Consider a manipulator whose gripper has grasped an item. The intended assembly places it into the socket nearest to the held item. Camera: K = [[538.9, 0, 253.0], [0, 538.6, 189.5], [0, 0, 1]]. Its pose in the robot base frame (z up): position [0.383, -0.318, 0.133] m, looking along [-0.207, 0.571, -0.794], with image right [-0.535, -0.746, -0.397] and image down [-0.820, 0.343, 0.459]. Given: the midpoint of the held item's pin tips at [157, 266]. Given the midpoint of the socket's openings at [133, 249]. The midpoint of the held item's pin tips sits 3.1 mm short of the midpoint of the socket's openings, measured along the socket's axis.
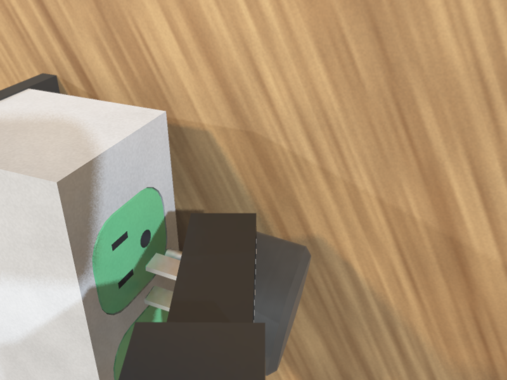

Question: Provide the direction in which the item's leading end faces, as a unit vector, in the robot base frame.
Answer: [0.69, 0.71, 0.11]
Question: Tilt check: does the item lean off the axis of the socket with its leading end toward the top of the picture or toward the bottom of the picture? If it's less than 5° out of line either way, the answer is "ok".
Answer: ok
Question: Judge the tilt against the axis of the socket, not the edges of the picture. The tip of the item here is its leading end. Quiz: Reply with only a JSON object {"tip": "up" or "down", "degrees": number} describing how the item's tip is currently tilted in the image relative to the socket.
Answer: {"tip": "up", "degrees": 2}
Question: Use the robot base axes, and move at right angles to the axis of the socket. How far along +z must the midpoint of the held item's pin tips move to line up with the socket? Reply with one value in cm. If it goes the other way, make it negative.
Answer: 0.55
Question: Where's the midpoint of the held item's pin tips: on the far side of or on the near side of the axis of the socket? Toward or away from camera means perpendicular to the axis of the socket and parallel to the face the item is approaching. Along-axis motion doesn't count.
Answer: far side
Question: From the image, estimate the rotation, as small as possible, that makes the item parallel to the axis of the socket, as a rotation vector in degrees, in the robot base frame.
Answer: [-5, 4, 9]
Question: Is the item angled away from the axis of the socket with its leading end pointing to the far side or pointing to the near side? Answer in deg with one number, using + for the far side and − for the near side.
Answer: -11
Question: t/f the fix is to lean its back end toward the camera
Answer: true
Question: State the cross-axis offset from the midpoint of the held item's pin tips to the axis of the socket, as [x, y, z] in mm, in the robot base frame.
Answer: [7.3, -5.1, 5.5]
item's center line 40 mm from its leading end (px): [288, 309]
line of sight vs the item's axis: 73°
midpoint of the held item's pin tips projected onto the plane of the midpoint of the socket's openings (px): [148, 264]
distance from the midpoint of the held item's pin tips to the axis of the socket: 1.05 cm
